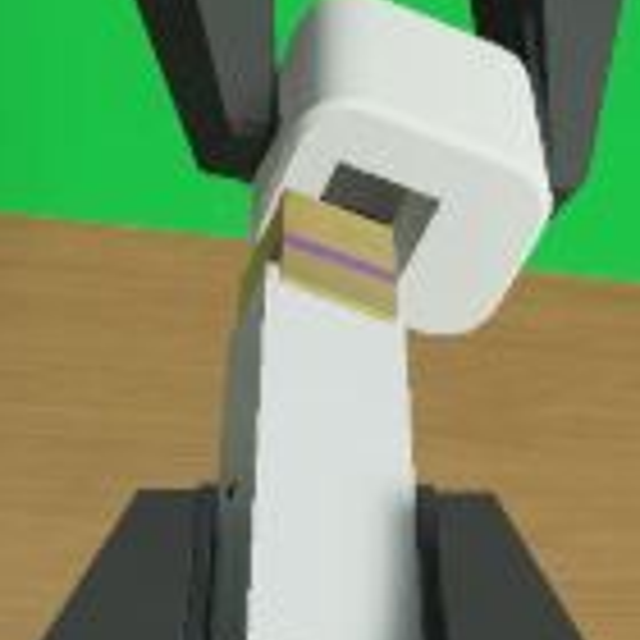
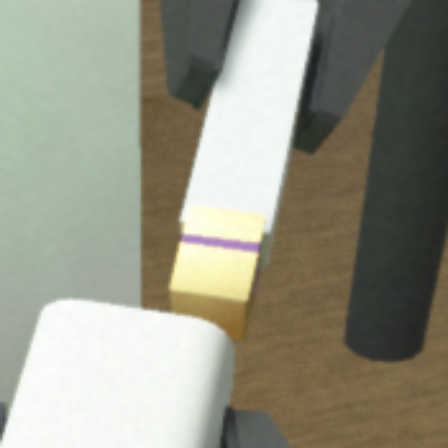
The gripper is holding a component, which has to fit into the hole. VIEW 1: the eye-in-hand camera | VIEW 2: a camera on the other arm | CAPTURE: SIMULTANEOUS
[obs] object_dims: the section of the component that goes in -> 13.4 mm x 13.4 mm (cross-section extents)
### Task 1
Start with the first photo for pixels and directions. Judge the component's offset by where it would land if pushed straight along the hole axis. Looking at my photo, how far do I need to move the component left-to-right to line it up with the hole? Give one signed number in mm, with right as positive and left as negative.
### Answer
+6.1 mm

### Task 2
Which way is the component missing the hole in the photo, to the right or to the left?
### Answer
It's missing it to the left.

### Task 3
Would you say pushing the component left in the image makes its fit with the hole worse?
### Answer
Yes

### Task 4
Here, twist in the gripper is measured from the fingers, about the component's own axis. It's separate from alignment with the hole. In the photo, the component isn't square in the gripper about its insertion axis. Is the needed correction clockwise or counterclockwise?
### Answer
Counterclockwise

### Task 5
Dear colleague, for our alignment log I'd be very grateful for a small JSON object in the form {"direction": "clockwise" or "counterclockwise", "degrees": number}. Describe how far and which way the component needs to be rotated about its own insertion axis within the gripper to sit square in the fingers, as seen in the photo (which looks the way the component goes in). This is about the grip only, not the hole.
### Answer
{"direction": "counterclockwise", "degrees": 23}

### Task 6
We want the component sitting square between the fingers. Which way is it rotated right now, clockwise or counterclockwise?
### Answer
Right now it's rotated clockwise, by 23°.

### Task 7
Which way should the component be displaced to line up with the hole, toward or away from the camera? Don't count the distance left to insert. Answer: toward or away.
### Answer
away

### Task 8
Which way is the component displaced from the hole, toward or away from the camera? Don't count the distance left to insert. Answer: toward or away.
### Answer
toward

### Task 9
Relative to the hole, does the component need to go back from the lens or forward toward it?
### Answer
Back from the lens, 2.3 mm.
